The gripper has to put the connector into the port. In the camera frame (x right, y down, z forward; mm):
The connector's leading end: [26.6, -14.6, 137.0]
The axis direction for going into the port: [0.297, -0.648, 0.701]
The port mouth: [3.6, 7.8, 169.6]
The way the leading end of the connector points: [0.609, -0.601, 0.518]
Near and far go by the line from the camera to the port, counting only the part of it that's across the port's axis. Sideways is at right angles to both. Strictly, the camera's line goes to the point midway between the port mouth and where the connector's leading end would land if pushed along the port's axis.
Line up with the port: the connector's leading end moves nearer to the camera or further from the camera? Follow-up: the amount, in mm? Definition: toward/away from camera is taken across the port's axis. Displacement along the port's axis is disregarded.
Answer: further, 43 mm
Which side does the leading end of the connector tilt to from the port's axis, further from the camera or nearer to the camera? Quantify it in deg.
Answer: nearer, 9 degrees
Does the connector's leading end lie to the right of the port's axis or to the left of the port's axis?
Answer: right
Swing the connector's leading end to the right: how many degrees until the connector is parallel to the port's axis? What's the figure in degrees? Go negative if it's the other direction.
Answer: -19
